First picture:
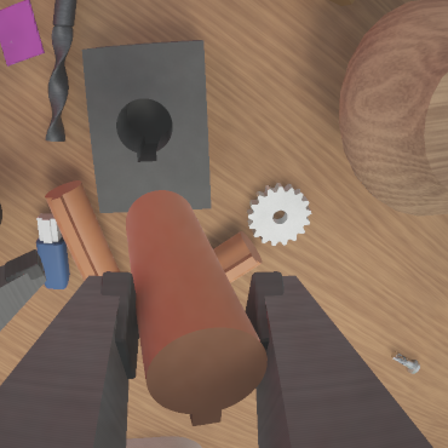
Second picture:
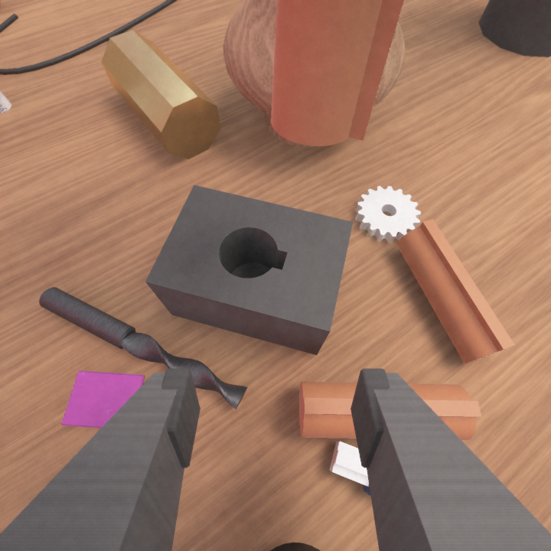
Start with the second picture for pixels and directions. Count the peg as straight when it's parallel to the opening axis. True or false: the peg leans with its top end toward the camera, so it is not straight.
False
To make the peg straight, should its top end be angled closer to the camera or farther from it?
It should be angled closer to the camera.
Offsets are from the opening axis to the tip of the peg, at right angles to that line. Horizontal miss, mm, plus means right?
20 mm
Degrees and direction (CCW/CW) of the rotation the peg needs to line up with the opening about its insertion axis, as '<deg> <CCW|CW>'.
3 CCW
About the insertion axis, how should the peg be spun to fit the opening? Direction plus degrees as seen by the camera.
CCW 3°
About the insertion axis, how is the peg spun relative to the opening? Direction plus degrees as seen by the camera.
CW 3°
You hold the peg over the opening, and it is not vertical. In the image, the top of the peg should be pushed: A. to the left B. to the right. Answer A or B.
A
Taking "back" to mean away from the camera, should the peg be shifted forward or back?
forward
